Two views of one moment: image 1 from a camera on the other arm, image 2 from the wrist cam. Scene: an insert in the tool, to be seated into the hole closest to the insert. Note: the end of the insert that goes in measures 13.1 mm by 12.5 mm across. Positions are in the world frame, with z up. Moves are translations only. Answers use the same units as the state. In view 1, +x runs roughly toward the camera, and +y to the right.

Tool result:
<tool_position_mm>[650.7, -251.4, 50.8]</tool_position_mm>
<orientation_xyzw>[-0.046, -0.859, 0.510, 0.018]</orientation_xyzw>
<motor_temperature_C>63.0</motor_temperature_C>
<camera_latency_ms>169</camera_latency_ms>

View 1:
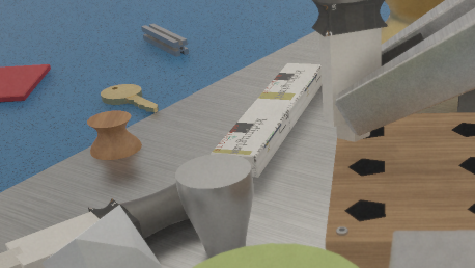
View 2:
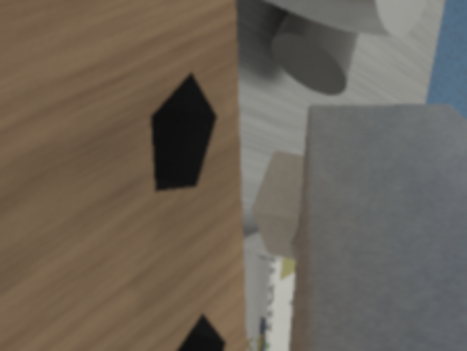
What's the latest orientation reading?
[-0.046, -0.859, 0.510, 0.018]
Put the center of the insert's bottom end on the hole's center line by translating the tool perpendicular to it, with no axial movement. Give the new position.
[659.9, -246.3, 50.8]
